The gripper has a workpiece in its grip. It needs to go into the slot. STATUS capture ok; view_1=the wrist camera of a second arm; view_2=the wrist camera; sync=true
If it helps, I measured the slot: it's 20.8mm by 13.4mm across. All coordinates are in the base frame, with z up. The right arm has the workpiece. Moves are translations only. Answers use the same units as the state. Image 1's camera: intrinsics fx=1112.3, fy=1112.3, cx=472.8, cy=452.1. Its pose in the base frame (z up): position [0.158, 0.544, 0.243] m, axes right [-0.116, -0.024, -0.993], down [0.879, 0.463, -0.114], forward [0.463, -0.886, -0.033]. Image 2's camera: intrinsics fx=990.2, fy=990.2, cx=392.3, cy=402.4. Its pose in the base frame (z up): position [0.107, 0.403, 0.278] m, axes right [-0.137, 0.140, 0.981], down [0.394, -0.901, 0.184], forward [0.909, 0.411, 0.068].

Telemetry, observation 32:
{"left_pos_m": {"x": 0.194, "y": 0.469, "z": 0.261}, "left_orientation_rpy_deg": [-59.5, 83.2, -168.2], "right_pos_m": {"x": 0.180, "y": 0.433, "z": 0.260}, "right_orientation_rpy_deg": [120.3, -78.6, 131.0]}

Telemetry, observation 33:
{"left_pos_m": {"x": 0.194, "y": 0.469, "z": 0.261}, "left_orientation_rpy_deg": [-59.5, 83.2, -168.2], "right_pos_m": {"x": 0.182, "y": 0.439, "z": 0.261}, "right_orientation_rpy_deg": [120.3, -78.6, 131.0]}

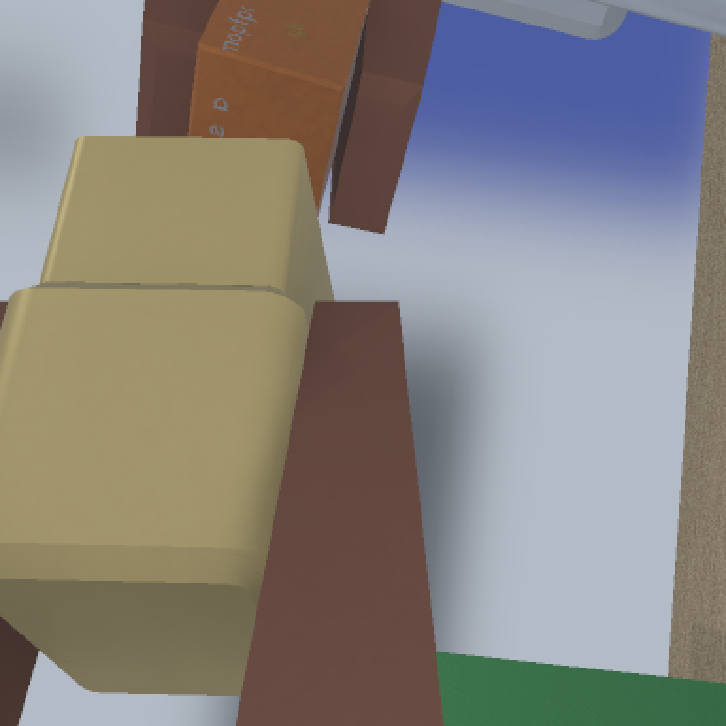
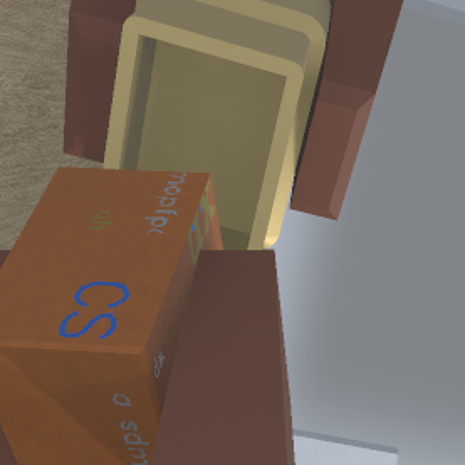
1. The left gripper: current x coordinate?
0.194 m
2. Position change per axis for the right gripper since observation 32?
{"x": 0.002, "y": 0.006, "z": 0.001}
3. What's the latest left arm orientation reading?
[-59.5, 83.2, -168.2]
